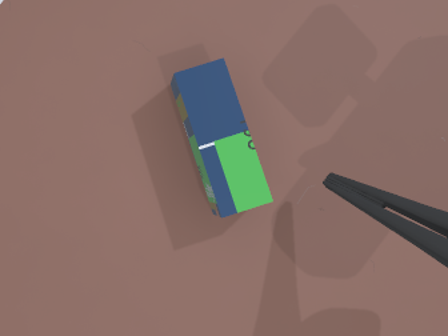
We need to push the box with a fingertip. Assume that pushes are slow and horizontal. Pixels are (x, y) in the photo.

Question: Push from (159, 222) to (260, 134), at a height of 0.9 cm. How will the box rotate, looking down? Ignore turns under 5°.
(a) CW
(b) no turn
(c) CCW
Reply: c
